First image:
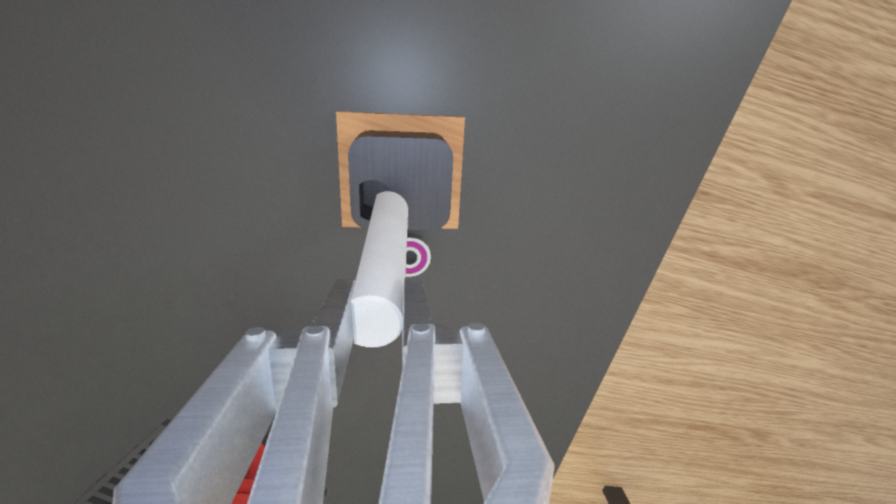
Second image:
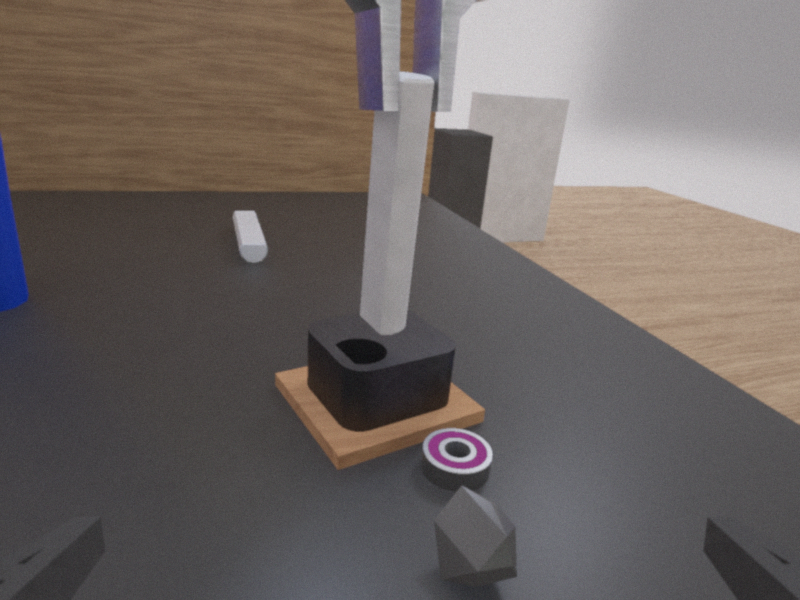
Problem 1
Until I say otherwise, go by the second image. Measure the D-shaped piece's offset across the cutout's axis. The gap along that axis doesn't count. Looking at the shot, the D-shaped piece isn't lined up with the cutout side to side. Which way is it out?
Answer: Right
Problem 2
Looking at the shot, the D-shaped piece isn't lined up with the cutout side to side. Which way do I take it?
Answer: Left
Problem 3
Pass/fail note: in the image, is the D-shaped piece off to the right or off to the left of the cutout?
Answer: Off to the right
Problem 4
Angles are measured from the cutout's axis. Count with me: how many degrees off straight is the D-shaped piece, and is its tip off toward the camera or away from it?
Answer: 5 degrees, away from the camera.
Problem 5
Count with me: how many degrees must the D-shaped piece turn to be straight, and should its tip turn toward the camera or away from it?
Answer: 5 degrees, toward the camera.
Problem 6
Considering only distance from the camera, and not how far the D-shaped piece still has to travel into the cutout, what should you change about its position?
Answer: Move it closer to the camera
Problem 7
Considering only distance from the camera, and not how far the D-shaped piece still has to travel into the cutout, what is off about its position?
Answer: It is too far from the camera
